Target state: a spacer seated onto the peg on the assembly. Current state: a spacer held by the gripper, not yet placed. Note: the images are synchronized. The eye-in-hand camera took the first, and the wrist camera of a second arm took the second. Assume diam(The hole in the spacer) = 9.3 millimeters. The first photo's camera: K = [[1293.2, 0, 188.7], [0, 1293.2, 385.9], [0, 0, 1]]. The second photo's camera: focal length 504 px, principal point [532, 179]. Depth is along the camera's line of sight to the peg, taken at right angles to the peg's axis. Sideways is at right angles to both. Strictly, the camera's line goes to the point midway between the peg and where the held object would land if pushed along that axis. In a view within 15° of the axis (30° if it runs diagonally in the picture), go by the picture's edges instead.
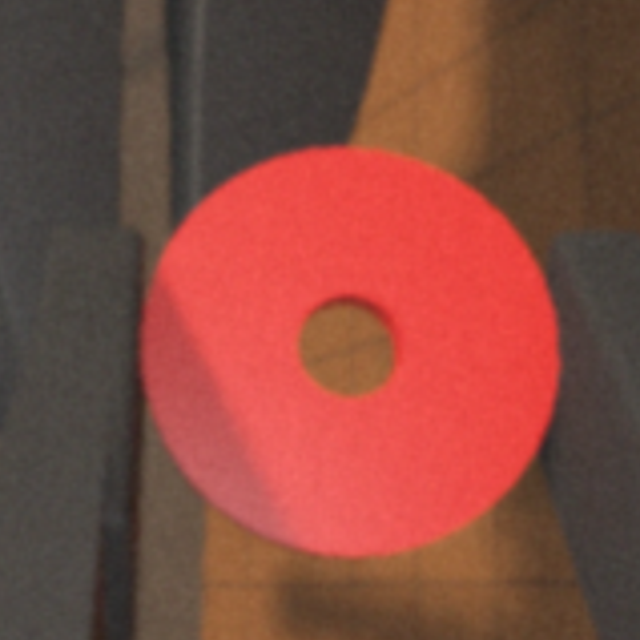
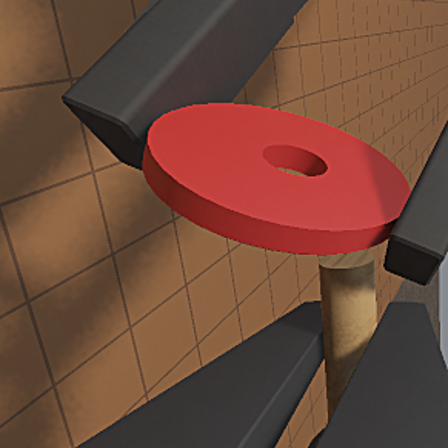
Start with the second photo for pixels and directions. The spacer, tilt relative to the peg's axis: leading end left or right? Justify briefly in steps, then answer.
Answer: Leading end at [288, 183]
10 mm back along its center line: [306, 127]
If it were straight, that would be at [283, 118]
The difference has a component of 23.2 px right
At about 7.36 px/mm, that's 23.2 / 7.36 = 3.2 mm
Its tail end leans asin(3.2 / 10) = 19° that way, so its leading end points left
=> left
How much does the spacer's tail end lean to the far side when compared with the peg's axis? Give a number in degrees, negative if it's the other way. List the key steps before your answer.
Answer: If it were straight, the spacer would be seen about 79° from end-on
It's seen about 61° from end-on
Its tail end leans 79 - 61 = 18° to the near side, so its leading end points to the far side
=> -18
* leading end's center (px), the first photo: [343, 356]
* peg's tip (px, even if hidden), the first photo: [204, 374]
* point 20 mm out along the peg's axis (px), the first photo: [306, 370]
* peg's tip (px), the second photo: [347, 259]
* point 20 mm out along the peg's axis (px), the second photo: [341, 137]
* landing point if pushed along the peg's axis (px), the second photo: [293, 262]
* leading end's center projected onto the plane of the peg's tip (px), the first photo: [275, 359]
